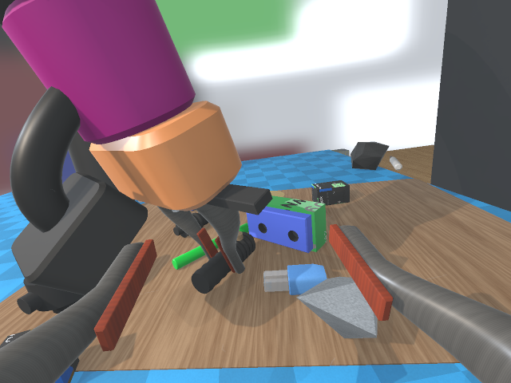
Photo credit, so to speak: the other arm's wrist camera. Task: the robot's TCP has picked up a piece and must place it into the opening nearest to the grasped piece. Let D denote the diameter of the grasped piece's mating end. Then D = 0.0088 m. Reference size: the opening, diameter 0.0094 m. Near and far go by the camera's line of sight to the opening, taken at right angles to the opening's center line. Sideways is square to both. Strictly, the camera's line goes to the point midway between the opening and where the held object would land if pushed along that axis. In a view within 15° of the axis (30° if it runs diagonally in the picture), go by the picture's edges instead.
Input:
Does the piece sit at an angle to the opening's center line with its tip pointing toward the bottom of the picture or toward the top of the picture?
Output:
Up
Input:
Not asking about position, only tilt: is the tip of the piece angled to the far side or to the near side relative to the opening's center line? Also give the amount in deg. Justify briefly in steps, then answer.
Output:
Tip at x=249, y=238
50 mm back along its center line: x=208, y=276
If it were straight, that would be at x=198, y=272
The difference has a component of 5.4 px to the near side
At about 0.74 px/mm, that's 5.4 / 0.74 = 7.3 mm
Its rear end leans asin(7.3 / 50) = 8° that way, so its tip points to the far side
Answer: 8° to the far side
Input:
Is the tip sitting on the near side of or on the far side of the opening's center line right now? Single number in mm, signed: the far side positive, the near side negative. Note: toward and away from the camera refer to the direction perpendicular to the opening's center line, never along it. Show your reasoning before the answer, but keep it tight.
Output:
Tip at x=249, y=238, opening at x=262, y=228
Gap along the axis ≈ 19.0 mm
Pushed straight in, it lands at x=264, y=228
Its miss has a component of 1.1 px to the near side
Scale that way ≈ 0.8 px/mm
Offset = 1.1 / 0.8 = 1.4 mm
Answer: -1.4
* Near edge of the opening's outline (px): x=265, y=226
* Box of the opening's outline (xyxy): [258, 223, 266, 233]
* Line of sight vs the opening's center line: 48°
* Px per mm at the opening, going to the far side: 0.8
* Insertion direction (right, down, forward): [0.63, -0.30, 0.72]
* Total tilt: 10°
